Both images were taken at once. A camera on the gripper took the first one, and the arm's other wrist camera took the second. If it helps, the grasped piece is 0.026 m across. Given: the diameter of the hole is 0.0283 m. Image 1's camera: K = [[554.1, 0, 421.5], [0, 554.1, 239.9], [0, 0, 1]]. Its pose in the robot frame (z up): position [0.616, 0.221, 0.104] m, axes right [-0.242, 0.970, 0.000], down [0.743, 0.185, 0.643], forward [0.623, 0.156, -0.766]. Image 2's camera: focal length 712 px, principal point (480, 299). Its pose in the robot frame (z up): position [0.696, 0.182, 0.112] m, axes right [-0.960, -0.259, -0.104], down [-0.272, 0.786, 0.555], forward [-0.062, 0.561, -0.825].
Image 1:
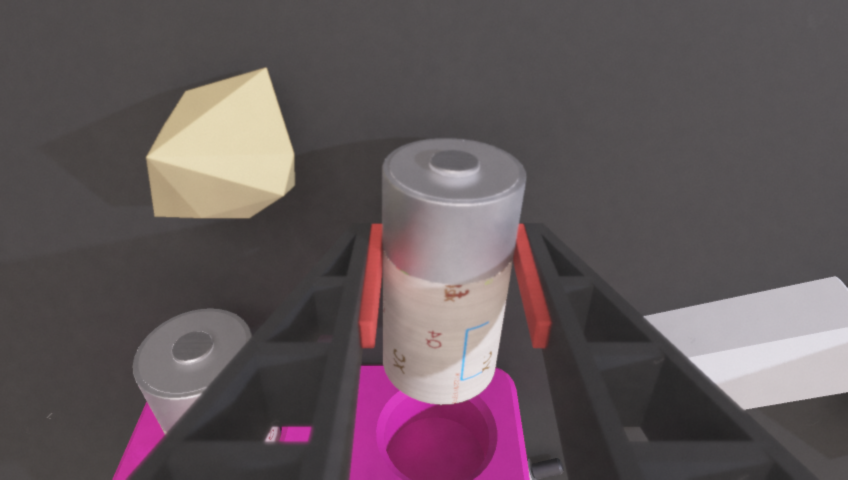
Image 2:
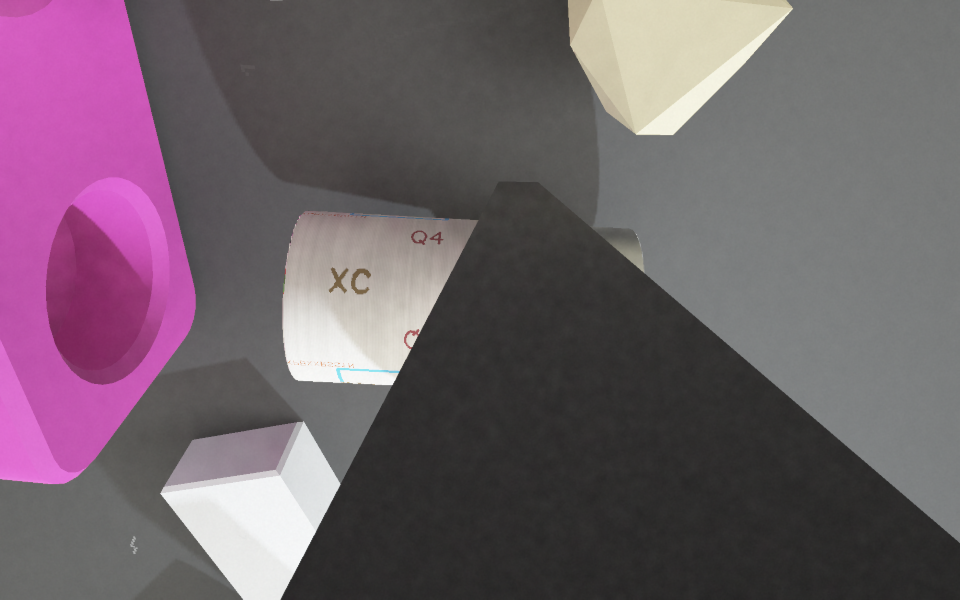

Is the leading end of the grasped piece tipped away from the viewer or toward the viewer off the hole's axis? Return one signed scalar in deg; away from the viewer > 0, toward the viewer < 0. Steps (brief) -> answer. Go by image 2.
Leading end at (302, 295)
10 mm back along its center line: (367, 298)
If it were straight, that would be at (366, 300)
The difference has a component of 1.5 px away from the viewer
At about 1.52 px/mm, that's 1.5 / 1.52 = 1.0 mm
Its tail end leans asin(1.0 / 10) = 6° that way, so its leading end points toward the viewer
Answer: -6
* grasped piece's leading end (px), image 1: (438, 359)
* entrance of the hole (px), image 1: (436, 430)
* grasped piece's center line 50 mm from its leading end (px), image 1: (454, 166)
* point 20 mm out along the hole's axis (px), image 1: (438, 385)
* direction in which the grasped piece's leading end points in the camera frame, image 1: [-0.04, 0.82, 0.57]
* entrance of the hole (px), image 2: (116, 281)
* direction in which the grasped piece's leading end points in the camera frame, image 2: [-1.00, -0.05, -0.02]
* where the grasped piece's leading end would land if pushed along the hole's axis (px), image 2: (116, 281)
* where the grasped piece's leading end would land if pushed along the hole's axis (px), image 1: (436, 430)
